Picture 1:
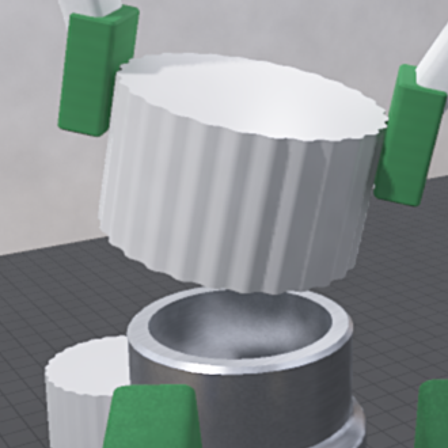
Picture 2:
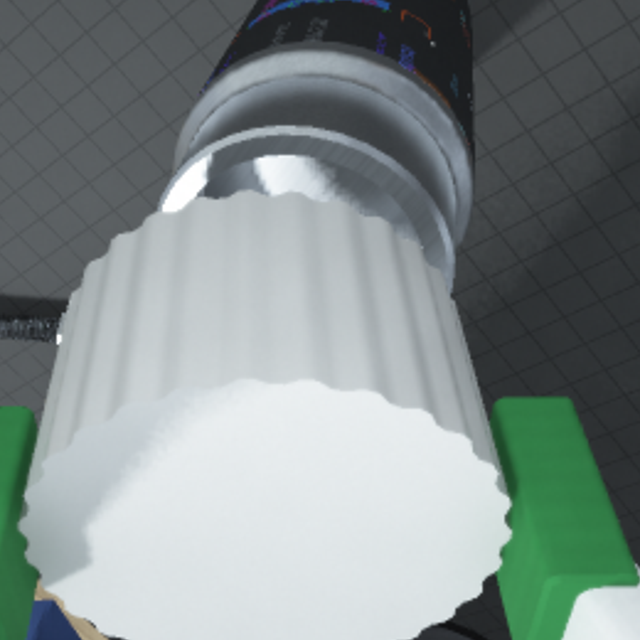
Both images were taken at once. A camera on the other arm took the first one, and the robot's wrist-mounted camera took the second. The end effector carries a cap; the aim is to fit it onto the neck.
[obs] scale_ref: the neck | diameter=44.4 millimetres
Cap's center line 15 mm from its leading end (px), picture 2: (263, 443)
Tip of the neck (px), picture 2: (297, 266)
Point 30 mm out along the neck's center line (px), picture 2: (257, 411)
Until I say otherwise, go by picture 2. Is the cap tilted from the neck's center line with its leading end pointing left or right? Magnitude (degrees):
13° left
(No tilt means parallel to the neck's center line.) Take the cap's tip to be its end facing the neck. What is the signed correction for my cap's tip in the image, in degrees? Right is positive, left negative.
13°
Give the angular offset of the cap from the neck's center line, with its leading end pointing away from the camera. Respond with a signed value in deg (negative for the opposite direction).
-3
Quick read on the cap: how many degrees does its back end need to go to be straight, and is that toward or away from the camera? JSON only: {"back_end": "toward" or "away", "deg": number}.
{"back_end": "toward", "deg": 3}
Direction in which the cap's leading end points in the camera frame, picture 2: [0.00, -0.59, 0.81]
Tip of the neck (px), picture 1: (240, 320)
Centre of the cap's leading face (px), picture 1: (229, 230)
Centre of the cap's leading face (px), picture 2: (261, 348)
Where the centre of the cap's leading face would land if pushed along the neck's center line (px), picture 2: (285, 266)
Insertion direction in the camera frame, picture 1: [0.01, 0.97, 0.23]
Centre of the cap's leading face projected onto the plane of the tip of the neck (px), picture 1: (231, 320)
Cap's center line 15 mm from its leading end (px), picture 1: (242, 158)
